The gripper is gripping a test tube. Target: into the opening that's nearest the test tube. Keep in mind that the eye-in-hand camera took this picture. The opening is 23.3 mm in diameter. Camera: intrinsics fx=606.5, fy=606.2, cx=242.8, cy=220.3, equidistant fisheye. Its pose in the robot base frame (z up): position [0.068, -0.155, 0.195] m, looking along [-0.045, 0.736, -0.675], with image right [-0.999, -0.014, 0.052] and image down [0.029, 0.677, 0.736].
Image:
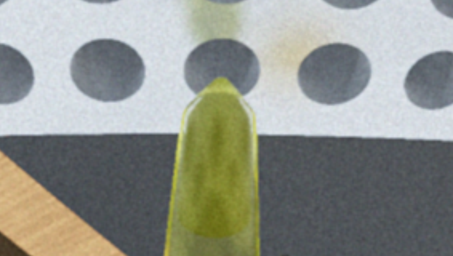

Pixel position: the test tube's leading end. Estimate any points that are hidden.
(221, 84)
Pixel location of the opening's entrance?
(221, 71)
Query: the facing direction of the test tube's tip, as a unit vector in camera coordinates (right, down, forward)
[0.00, -0.73, 0.68]
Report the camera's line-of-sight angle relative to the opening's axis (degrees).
33 degrees
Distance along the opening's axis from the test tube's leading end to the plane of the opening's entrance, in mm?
9.2 mm
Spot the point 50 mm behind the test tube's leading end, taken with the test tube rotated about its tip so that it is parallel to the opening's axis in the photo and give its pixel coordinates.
(226, 212)
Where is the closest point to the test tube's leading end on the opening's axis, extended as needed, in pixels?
(222, 89)
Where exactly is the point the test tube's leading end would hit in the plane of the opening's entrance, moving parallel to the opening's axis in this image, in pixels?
(220, 67)
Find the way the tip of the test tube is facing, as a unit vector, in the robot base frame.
[-0.06, 0.01, -1.00]
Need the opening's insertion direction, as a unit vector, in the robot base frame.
[0.00, 0.00, -1.00]
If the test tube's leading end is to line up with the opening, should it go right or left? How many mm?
right, 0.4 mm
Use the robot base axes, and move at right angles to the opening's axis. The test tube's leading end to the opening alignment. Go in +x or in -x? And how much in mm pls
-x, 0.5 mm
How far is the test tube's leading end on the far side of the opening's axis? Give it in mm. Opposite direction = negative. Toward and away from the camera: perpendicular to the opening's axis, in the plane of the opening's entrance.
-1.6
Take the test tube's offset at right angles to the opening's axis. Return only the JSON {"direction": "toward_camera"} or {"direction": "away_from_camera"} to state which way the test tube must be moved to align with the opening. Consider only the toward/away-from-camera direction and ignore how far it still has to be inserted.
{"direction": "away_from_camera"}
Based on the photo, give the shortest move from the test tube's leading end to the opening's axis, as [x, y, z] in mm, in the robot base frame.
[-0.5, 1.6, 0.0]
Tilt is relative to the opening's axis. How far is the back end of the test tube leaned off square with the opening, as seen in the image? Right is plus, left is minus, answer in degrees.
-3°
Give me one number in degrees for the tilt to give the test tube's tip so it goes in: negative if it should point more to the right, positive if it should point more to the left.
+3°
